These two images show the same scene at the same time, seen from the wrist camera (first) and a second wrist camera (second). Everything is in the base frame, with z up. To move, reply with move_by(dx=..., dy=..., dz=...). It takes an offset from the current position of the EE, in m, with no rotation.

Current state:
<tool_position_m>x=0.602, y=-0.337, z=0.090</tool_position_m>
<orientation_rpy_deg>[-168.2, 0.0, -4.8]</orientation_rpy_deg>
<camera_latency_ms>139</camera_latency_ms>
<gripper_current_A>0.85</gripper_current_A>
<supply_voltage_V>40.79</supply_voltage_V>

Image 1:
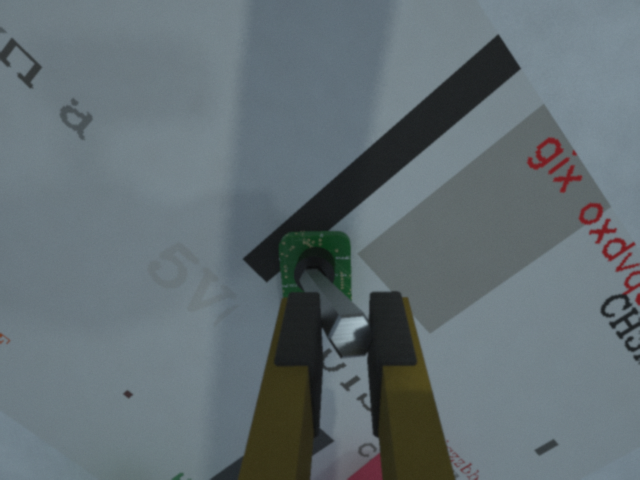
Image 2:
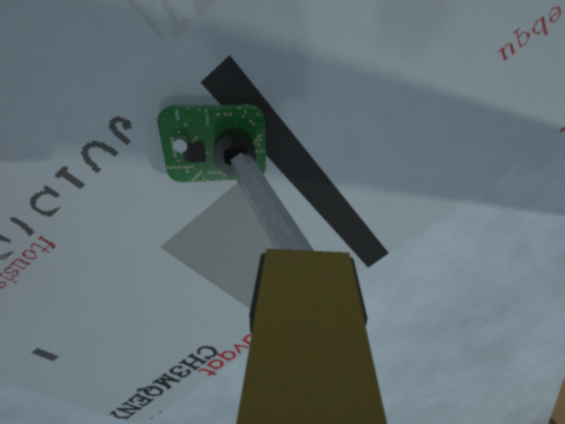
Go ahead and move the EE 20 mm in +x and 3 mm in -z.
move_by(dx=0.020, dy=0.000, dz=-0.003)

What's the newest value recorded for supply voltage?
40.79 V
